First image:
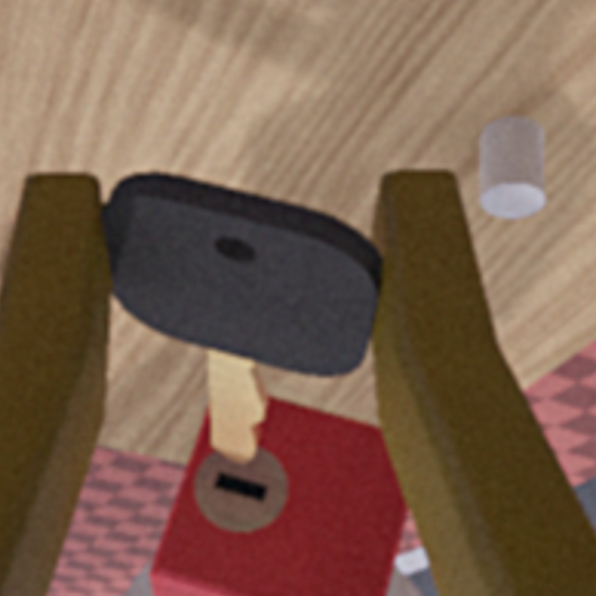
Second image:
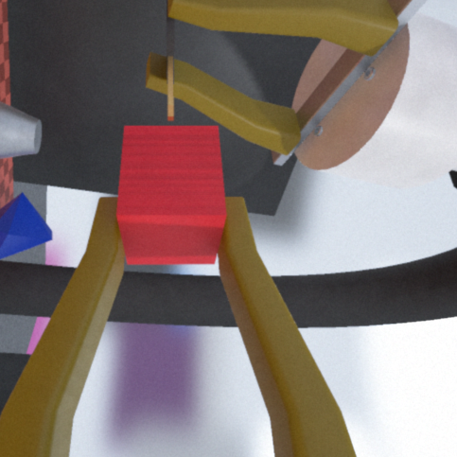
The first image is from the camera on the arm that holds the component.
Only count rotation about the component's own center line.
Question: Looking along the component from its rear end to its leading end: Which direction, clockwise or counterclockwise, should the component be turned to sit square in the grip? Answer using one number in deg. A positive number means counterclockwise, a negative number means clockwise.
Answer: 17.7

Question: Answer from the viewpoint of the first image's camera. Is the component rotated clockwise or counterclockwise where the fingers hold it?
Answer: clockwise

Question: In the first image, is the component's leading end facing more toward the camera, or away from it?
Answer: away

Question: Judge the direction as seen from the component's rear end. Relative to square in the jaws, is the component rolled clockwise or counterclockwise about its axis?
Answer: clockwise

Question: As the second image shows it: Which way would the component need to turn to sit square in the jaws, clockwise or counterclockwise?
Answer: clockwise
